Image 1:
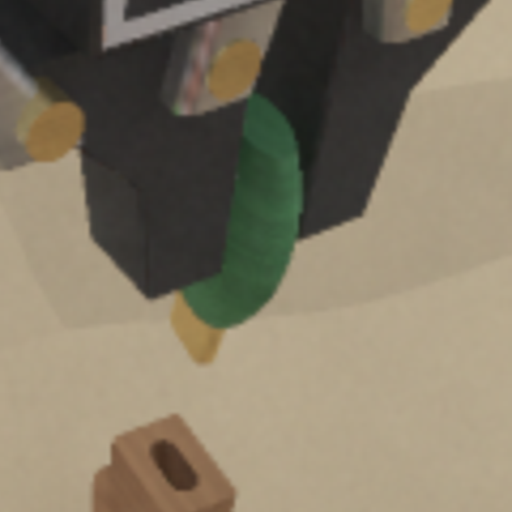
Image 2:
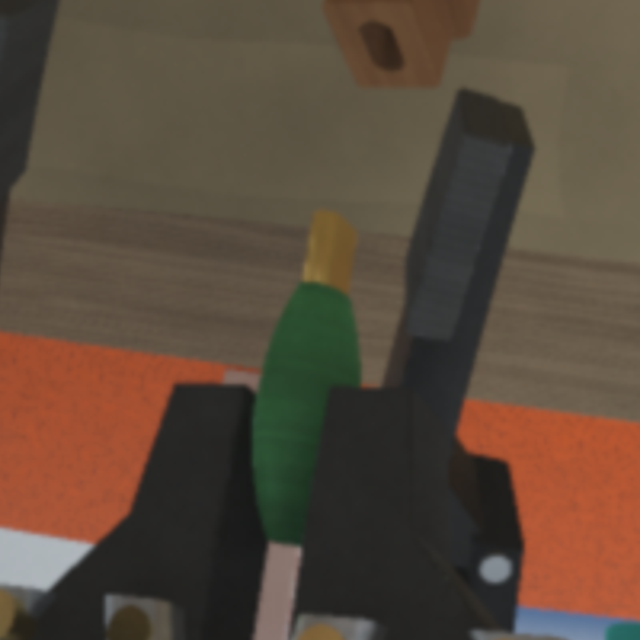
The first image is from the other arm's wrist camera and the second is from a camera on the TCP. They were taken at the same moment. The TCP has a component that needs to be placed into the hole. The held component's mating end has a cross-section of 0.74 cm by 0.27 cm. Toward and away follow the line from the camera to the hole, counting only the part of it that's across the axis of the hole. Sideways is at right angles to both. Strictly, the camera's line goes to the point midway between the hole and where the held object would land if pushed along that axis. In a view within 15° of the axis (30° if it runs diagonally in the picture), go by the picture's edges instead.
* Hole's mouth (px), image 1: [173, 465]
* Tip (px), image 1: [191, 339]
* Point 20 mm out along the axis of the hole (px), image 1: [191, 344]
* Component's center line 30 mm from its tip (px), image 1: [262, 124]
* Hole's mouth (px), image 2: [382, 46]
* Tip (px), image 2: [335, 222]
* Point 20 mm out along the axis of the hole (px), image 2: [337, 215]
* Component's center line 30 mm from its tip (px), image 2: [296, 544]
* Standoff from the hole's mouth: 20.8 mm
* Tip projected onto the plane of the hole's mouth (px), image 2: [382, 46]
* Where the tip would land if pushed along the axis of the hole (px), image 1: [173, 465]
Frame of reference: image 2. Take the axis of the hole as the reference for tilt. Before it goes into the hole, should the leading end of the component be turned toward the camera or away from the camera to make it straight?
away
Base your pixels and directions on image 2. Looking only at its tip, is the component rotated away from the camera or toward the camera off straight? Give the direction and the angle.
Toward the camera, 9°
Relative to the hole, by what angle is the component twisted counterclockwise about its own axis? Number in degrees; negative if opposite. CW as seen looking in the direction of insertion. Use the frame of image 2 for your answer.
0
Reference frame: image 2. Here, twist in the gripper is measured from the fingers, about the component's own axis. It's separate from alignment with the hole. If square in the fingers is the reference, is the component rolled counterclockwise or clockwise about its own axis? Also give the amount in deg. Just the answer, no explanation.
Clockwise, 3°
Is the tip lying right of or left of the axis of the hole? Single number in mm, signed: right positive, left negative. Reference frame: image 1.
0.0
